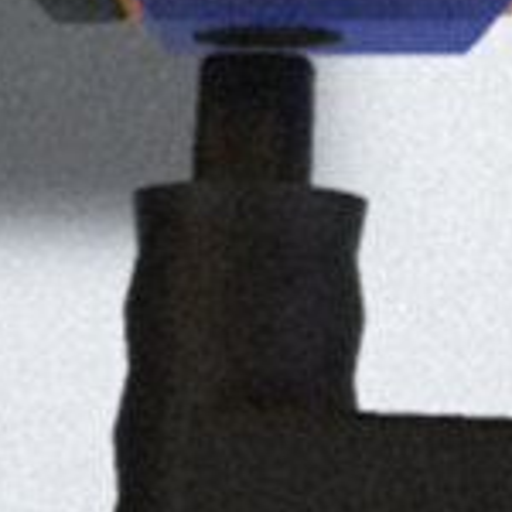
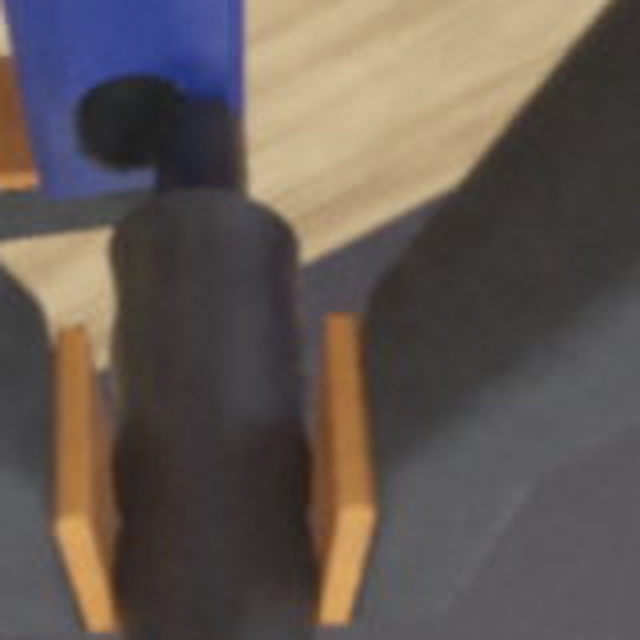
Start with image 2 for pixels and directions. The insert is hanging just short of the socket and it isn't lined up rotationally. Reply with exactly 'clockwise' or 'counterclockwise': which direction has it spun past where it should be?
counterclockwise
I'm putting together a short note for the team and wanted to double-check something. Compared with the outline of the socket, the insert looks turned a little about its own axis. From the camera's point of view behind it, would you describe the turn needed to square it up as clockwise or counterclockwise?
Clockwise
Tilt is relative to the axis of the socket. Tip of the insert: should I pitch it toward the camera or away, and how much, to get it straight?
Away, 2.3°
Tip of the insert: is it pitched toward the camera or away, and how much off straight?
Toward, 2.3°
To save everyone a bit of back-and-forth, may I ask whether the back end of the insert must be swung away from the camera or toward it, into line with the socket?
Toward
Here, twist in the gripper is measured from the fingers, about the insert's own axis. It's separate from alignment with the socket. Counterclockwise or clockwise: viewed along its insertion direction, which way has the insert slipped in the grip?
It has slipped counterclockwise in the grip.
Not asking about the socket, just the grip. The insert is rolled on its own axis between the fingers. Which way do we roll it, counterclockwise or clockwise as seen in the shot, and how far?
Clockwise, 8.3°
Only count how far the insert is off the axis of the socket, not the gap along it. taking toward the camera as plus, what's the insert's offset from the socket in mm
-1.2 mm
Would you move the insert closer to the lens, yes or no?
Yes
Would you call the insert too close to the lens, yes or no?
No
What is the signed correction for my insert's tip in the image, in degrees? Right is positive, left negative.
-6.6°
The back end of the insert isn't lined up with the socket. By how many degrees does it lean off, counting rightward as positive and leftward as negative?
-6.6°
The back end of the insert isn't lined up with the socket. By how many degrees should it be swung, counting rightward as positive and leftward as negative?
+6.6°
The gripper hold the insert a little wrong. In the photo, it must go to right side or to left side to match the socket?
Left side
